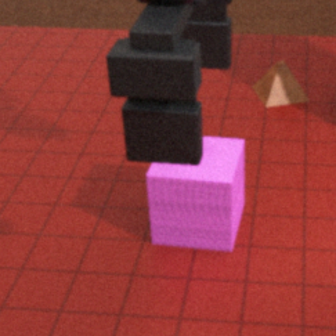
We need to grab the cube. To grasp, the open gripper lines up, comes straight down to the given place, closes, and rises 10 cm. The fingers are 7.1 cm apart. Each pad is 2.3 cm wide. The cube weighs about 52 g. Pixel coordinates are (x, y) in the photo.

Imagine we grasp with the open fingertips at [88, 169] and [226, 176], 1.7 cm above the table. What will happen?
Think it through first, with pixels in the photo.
Way in: a finger hits the cube at [224, 152].
Answer: A finger hits the cube on the way in.
